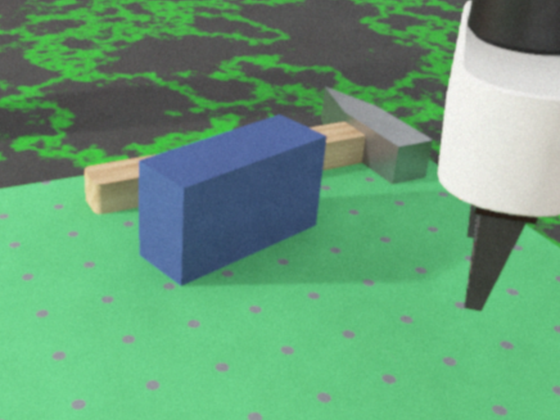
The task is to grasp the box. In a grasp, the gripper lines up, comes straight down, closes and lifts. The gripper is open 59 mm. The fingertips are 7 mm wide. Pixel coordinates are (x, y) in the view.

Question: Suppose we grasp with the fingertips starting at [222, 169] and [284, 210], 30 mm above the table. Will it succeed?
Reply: Yes
